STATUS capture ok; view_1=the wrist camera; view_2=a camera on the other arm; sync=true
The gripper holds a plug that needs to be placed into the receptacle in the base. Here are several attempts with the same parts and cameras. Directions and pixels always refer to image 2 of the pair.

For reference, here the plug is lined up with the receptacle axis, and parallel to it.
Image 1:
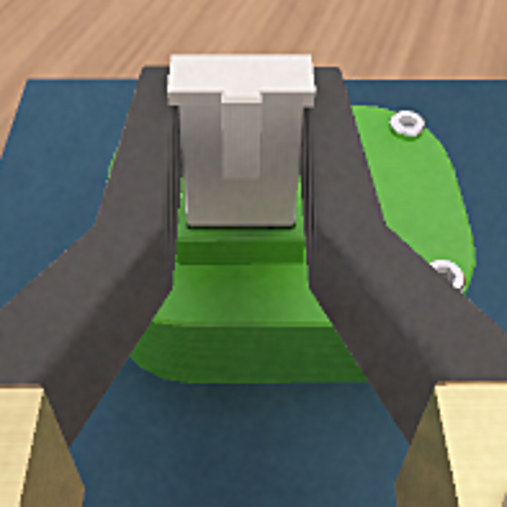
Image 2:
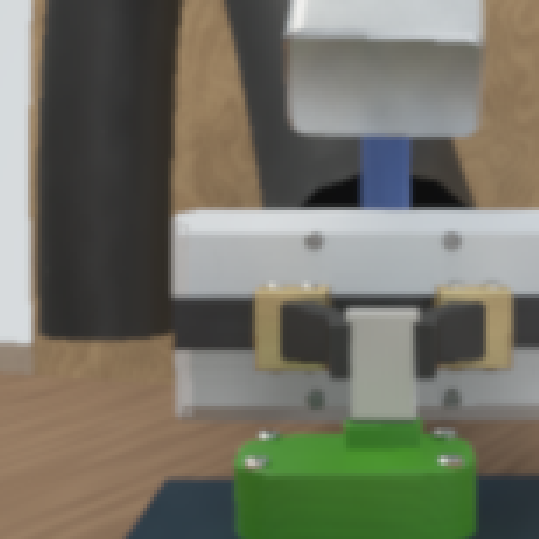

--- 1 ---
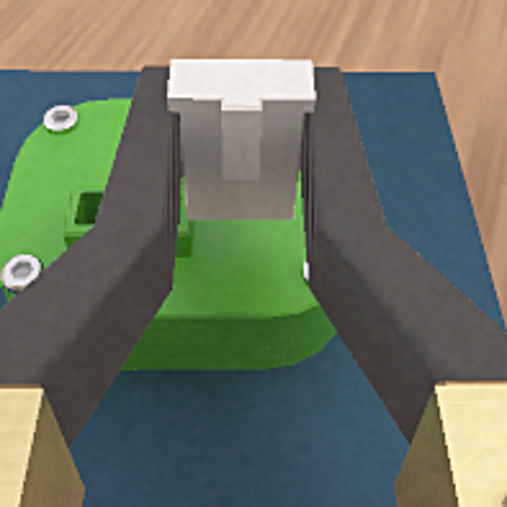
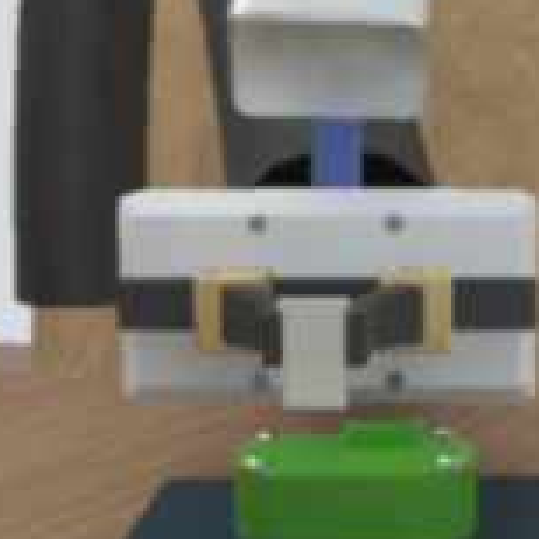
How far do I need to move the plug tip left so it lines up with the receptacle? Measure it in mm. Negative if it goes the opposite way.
-14.1

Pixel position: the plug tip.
(315, 406)

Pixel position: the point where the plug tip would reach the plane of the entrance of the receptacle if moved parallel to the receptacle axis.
(315, 419)

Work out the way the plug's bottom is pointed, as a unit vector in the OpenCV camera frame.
[0.00, 1.00, 0.07]

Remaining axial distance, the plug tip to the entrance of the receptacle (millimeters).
2.8 mm

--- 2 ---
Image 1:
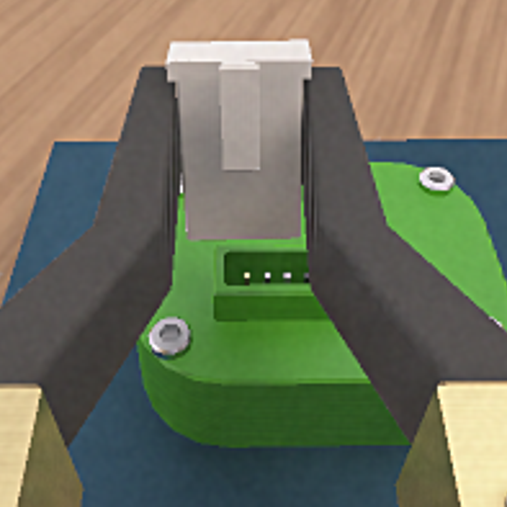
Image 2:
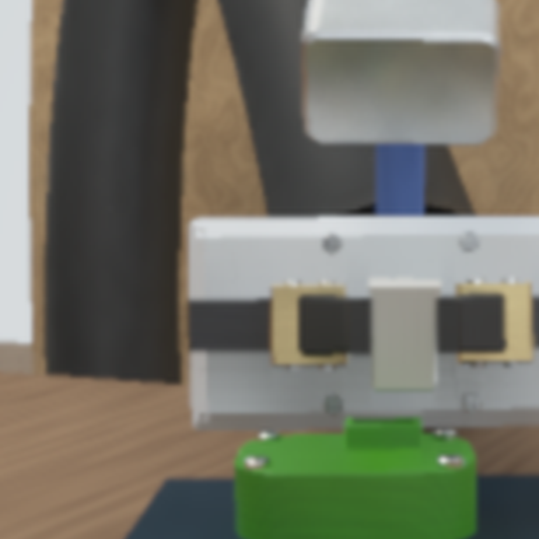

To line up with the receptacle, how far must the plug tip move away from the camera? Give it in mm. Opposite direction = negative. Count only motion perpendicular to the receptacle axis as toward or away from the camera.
-0.2

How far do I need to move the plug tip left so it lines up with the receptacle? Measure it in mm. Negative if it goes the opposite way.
4.2

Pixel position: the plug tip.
(403, 385)

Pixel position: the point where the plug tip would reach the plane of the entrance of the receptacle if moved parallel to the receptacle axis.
(403, 420)

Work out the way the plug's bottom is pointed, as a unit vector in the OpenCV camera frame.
[-0.06, 0.95, 0.30]

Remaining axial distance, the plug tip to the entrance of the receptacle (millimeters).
7.3 mm
